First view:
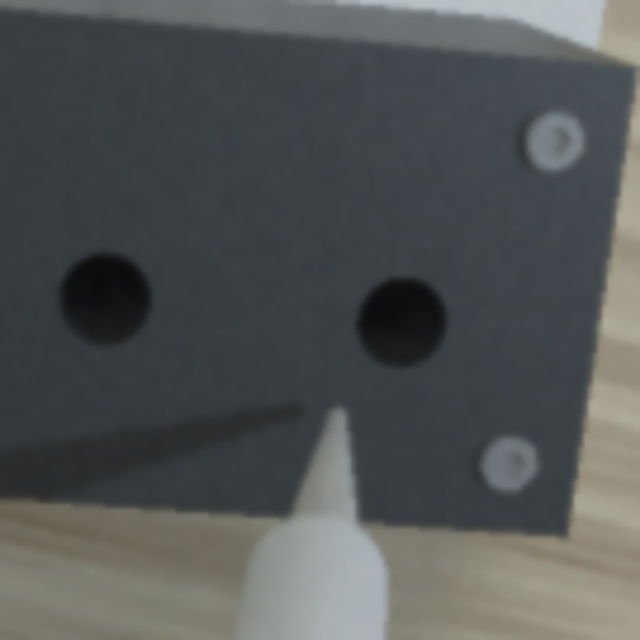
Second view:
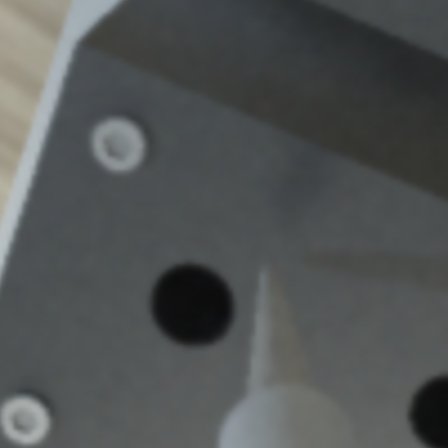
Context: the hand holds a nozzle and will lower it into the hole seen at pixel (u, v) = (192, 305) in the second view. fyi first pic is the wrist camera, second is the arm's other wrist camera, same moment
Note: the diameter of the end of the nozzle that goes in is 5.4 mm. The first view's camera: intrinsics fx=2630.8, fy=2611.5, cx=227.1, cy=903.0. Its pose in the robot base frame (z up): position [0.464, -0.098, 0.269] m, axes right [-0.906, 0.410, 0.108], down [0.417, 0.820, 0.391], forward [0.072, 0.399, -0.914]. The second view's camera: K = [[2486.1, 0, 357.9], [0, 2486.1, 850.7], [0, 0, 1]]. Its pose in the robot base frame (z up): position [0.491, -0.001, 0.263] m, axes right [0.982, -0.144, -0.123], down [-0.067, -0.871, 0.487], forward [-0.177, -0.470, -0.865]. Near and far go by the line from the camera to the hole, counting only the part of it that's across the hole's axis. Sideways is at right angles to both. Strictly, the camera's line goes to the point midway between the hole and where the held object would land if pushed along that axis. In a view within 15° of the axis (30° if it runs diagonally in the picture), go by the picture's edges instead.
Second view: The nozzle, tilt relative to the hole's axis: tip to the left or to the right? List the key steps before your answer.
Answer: Tip at [268, 271]
30 mm back along its center line: [283, 410]
If it were straight, that would be at [195, 406]
The difference has a component of 77.3 px to the right
At about 15.93 px/mm, that's 77.3 / 15.93 = 4.9 mm
Its rear end leans asin(4.9 / 30) = 9° that way, so its tip points to the left
=> left
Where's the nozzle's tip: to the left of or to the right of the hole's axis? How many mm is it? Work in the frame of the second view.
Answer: right, 3.6 mm
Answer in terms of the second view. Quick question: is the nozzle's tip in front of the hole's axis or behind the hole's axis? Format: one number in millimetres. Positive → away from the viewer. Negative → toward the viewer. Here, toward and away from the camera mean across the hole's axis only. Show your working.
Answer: The second view: tip at [268, 271], hole at [192, 305]
The first view: tip at [337, 415], hole at [402, 322]
Let g be the gap along the axis, d the offset away from the second view's camera, and s the offset to the right in the second view
s ≈ 3.6 mm
In the second view it looks -5.1 mm out along the axis: 0.34 g + 0.94 d - 0.03 s = -5.1
In the first view it looks 1.7 mm out along the axis: 0.25 g - 0.53 d - 0.81 s = 1.7
Solving: g = 4.1 mm, d = -6.8 mm
=> -6.8
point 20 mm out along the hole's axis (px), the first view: [453, 380]
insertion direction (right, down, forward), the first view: [-0.11, -0.39, 0.91]
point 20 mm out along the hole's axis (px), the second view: [140, 391]
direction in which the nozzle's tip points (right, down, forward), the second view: [-0.06, -0.49, 0.87]
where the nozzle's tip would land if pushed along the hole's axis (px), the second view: [276, 255]
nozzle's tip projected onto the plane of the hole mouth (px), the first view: [329, 403]
